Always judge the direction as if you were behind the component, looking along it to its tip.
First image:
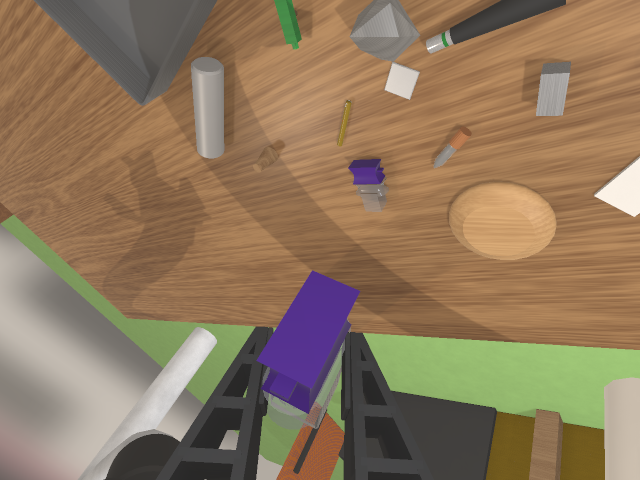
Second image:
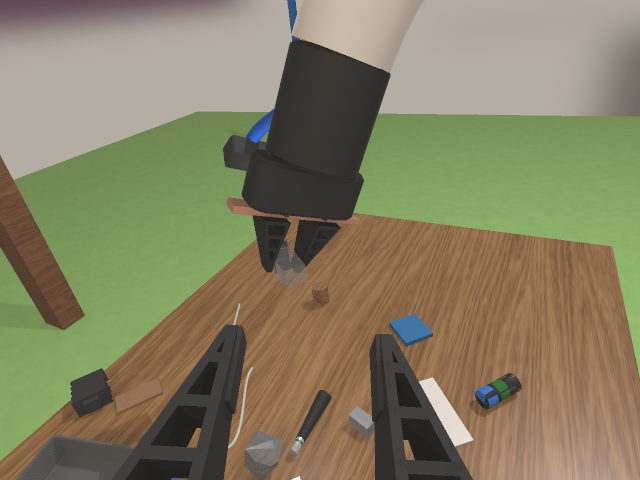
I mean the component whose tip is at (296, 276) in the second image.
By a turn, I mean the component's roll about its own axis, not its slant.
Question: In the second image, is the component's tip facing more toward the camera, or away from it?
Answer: Toward
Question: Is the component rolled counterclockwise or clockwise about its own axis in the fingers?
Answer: Clockwise
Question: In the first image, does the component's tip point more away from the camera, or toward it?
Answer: Away
